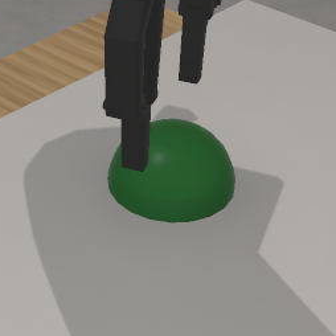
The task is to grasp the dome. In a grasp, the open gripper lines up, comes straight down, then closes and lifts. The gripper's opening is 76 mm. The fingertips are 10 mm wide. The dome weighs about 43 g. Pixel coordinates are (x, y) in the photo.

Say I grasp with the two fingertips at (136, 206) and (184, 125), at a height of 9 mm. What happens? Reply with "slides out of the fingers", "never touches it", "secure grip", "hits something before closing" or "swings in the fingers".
secure grip
